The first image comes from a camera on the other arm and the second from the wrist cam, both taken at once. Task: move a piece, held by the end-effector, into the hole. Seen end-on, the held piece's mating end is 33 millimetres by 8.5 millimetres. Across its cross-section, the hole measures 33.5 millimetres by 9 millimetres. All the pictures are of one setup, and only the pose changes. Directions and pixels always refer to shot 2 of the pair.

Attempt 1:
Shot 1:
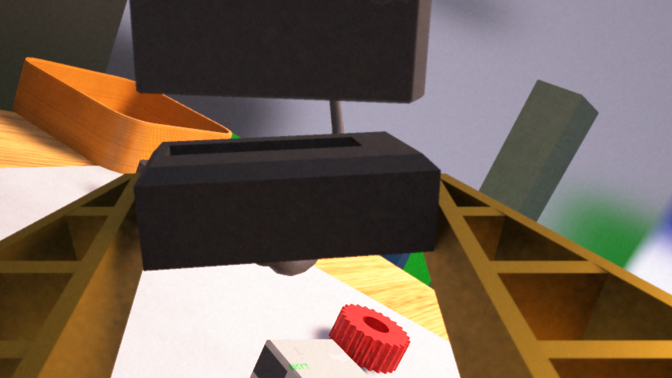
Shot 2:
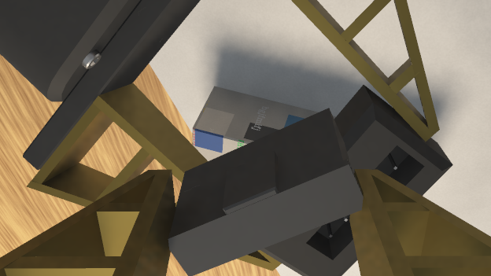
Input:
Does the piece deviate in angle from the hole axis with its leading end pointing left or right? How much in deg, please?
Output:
1° right

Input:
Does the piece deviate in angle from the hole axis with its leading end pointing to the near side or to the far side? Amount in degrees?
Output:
2° to the near side

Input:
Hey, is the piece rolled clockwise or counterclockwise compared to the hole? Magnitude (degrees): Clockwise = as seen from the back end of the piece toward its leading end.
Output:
28° clockwise
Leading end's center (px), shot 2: (263, 156)
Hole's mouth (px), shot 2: (362, 206)
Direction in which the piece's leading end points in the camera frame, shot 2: [-0.01, -0.55, 0.83]

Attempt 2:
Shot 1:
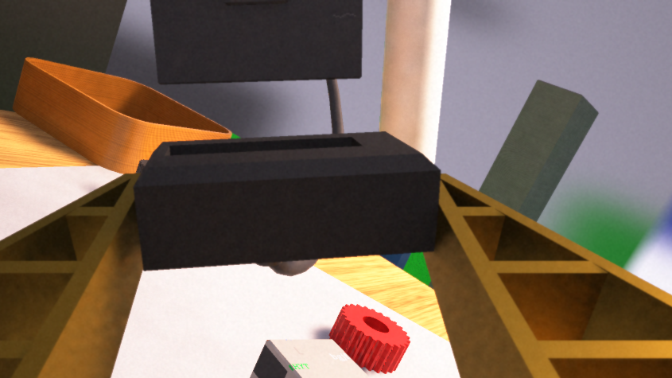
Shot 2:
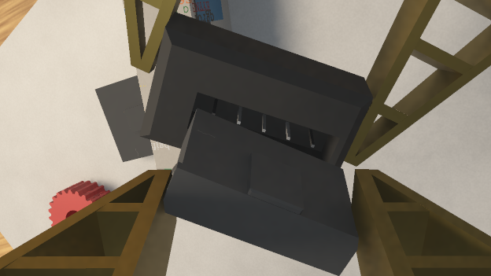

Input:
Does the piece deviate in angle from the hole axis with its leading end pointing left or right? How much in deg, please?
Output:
0°

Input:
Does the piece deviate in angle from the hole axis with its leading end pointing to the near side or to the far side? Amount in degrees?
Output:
1° to the near side

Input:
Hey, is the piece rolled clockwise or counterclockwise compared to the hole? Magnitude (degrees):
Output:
6° clockwise
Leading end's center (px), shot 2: (264, 155)
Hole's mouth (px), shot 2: (263, 133)
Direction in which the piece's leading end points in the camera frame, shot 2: [0.00, -0.57, 0.82]

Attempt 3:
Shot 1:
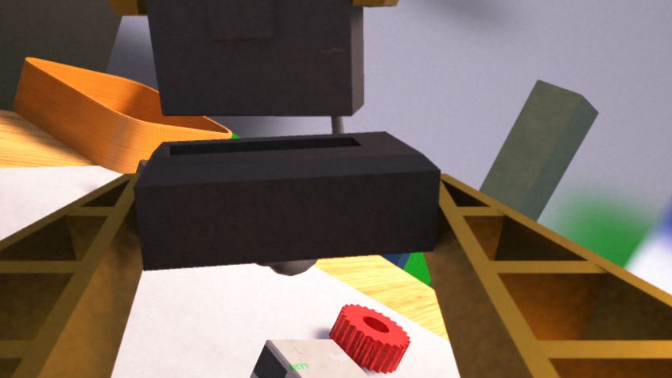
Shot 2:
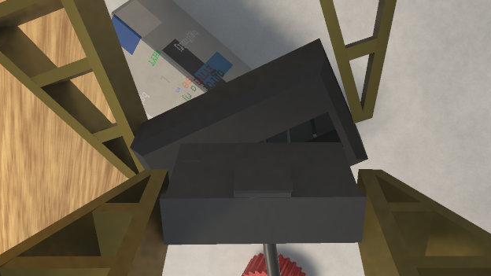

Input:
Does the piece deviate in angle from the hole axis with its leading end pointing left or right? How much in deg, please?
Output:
1° left

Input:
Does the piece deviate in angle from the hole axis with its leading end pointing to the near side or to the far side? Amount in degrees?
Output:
4° to the far side

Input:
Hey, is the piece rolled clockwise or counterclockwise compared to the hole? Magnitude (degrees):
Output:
26° clockwise
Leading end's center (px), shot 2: (261, 161)
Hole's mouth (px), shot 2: (265, 159)
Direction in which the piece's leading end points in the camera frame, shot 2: [-0.02, -0.50, 0.87]
